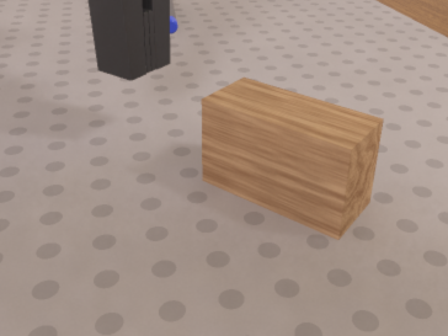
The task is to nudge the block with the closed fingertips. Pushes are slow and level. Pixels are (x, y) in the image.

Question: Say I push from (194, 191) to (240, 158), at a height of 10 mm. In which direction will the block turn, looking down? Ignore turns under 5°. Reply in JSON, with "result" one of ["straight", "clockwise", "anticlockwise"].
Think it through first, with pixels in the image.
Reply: In the image, it goes mostly right.
The center of mass is at (287, 151). Projected to the push's height, it's at (286, 167).
The push's line passes above the center of mass.
Pushing right, above the center of mass, turns it clockwise.
Answer: {"result": "clockwise"}
